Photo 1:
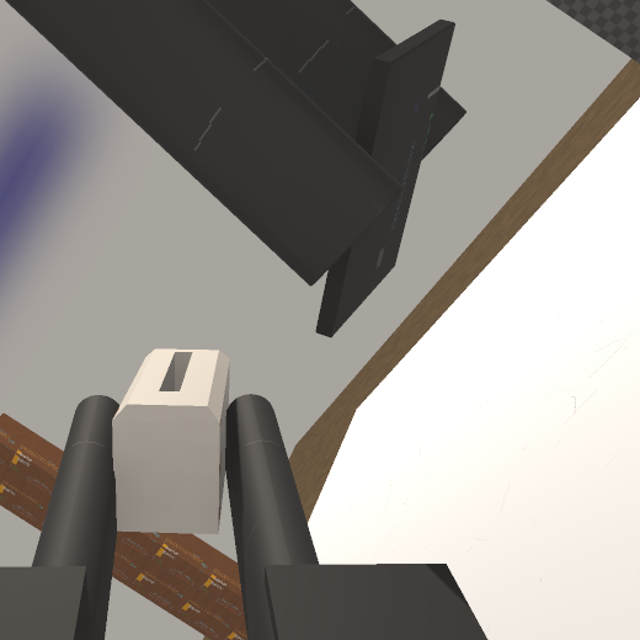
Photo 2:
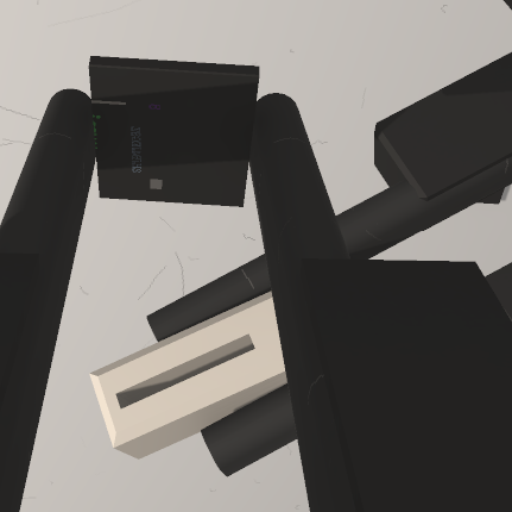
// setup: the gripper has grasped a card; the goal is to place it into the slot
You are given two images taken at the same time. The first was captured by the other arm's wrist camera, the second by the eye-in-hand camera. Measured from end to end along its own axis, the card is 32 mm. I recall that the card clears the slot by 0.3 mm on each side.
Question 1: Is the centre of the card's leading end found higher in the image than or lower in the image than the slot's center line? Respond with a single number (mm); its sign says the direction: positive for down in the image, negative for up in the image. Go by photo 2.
-26
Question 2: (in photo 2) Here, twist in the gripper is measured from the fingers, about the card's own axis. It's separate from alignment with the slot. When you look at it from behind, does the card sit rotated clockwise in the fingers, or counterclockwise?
clockwise
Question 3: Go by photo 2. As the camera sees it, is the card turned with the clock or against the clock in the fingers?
with
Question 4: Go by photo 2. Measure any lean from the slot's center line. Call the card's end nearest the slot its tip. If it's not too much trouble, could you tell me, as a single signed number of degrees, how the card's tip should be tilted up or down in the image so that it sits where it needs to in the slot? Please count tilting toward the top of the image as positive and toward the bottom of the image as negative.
+13°
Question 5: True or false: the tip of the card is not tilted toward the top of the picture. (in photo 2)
True
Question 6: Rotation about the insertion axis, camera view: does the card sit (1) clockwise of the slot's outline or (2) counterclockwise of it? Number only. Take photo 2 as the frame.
1
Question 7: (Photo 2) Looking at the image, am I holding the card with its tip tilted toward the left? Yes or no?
Yes
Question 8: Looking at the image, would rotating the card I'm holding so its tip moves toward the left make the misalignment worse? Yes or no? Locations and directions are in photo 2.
Yes
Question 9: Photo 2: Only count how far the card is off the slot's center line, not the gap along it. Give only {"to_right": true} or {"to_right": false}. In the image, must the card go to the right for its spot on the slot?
{"to_right": false}
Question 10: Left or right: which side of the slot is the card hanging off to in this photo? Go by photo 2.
right
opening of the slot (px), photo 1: (177, 370)
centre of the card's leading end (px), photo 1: (357, 298)
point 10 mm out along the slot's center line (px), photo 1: (177, 300)
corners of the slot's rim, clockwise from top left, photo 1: (175, 351), (192, 352), (179, 391), (158, 391)
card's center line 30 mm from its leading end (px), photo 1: (413, 57)
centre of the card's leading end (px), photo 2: (171, 198)
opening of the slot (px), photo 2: (184, 371)
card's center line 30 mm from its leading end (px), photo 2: (174, 75)
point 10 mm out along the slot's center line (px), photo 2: (169, 358)
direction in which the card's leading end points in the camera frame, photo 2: [-0.03, 0.63, 0.78]
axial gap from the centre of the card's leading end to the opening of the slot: 12 mm
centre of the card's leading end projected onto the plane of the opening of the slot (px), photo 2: (189, 223)
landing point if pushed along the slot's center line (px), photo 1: (352, 391)
